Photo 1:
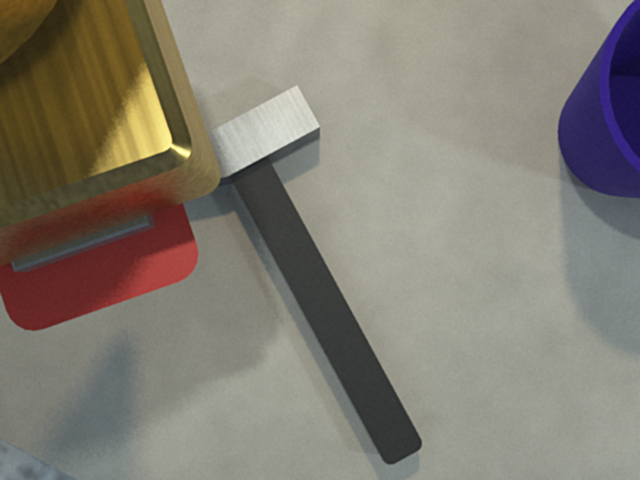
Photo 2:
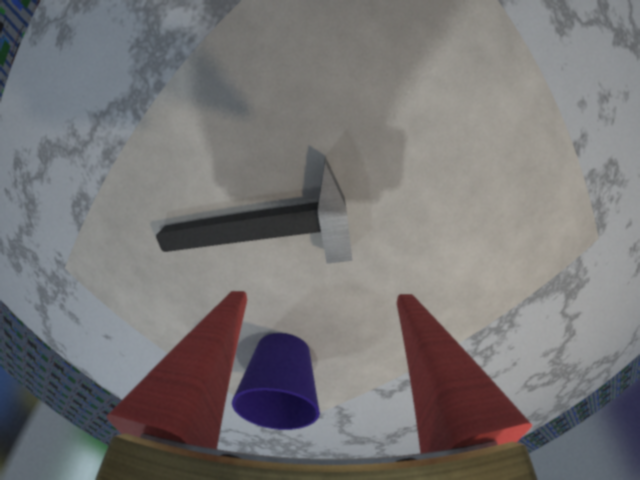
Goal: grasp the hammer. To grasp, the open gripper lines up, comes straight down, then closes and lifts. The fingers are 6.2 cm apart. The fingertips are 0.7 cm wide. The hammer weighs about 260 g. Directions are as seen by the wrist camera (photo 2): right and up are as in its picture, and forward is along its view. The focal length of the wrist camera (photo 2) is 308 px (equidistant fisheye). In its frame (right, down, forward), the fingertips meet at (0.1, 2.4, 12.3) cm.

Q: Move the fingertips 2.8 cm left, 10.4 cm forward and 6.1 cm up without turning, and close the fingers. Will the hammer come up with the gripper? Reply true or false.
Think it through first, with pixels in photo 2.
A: Open fingertips: (243, 190) and (325, 190)
Their height above the table: 1.6 cm
Way in: a finger hits the hammer at (327, 196).
Answer: false

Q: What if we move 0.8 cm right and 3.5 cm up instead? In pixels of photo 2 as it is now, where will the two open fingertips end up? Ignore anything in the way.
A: (265, 212) and (416, 215)

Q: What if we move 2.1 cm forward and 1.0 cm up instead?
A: (256, 268) and (386, 270)

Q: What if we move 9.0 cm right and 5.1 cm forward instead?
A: (421, 279) and (507, 277)

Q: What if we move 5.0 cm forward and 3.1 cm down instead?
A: (268, 333) and (374, 335)

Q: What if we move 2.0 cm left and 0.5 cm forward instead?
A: (206, 292) and (348, 298)

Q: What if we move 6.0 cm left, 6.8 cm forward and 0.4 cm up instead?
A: (184, 269) and (274, 273)

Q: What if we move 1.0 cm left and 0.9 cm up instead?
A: (224, 273) and (374, 277)

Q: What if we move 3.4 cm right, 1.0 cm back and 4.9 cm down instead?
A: (330, 414) and (468, 404)
